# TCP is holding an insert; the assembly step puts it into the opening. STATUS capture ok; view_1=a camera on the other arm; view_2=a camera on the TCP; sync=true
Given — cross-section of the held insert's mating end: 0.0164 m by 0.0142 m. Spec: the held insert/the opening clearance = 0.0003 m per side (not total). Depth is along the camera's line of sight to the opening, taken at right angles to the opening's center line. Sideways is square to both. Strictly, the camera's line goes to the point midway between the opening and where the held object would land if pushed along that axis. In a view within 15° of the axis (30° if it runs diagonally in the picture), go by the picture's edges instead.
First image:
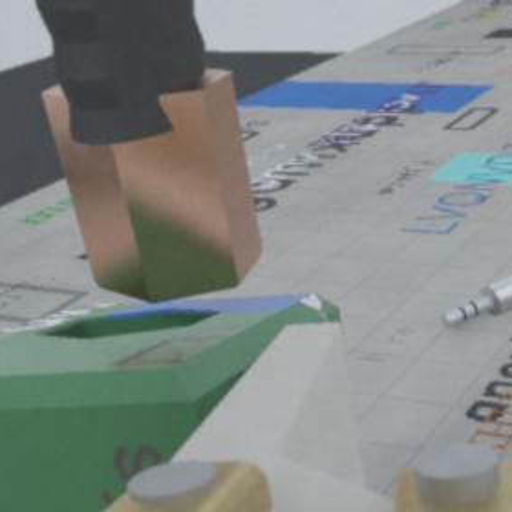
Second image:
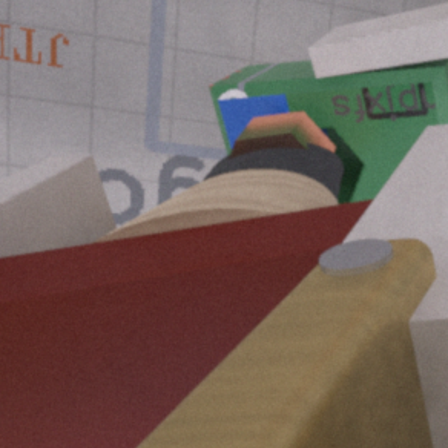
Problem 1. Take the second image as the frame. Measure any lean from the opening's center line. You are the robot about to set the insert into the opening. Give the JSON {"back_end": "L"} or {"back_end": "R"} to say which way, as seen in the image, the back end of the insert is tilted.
{"back_end": "R"}
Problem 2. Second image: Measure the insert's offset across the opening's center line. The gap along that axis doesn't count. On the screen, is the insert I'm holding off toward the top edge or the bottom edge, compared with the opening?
top
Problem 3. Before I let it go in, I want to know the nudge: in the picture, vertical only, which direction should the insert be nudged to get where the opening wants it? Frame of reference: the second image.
Down
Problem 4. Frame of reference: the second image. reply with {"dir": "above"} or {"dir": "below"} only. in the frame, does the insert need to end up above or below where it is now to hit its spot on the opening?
{"dir": "below"}
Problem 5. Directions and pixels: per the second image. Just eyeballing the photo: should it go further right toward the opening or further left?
It should go further right.
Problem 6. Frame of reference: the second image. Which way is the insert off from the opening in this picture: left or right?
left
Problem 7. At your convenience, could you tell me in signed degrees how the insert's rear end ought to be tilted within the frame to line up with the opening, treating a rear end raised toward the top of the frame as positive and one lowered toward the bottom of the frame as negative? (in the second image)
-4°
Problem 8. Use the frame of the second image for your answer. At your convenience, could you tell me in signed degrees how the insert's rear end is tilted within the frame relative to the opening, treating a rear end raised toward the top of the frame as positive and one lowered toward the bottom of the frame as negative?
+4°
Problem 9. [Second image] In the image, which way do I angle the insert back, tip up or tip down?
Tip up
